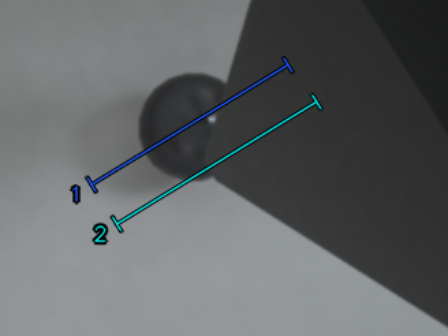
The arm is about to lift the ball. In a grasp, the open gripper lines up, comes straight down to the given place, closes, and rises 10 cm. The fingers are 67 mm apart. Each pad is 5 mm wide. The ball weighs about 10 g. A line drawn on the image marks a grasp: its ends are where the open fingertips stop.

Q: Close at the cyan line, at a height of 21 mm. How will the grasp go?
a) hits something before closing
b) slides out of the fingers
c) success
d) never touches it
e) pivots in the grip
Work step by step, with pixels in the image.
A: Open fingertips: (116, 224) and (316, 101)
Way in: clear.
The fingers overlap it by 8 mm from their tips.
They meet a corner or a slope.
That's too steep for friction to hold.
Answer: b
